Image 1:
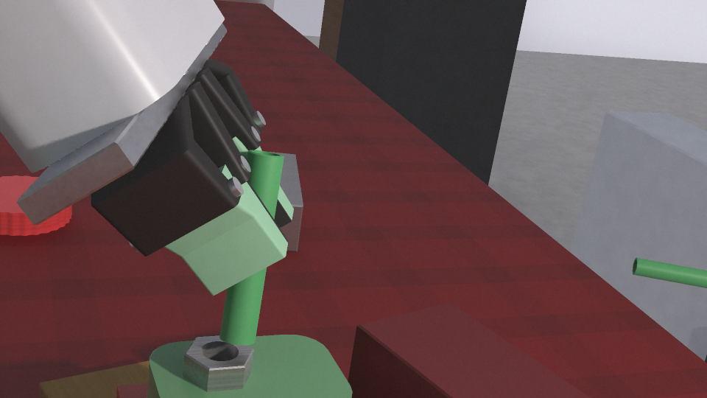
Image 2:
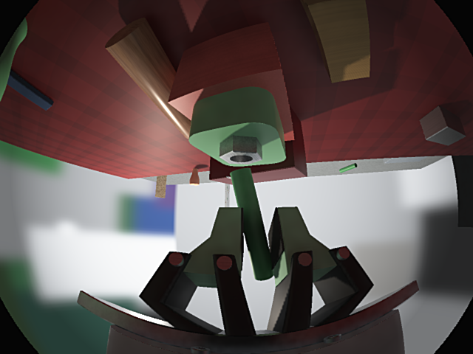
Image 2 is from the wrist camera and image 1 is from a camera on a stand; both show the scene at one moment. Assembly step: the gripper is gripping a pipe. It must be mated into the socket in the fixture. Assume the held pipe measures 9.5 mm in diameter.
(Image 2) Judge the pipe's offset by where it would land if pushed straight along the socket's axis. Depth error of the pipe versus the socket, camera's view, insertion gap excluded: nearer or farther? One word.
farther
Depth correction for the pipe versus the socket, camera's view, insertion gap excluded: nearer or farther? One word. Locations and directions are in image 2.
nearer
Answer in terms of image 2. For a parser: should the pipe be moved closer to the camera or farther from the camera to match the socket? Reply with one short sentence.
It should be moved closer to the camera.
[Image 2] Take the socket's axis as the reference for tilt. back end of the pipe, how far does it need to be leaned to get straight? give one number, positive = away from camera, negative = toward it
-2°
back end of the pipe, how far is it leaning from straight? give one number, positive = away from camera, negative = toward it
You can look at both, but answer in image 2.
+2°
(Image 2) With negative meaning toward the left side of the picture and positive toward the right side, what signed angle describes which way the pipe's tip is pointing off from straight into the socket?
-13°
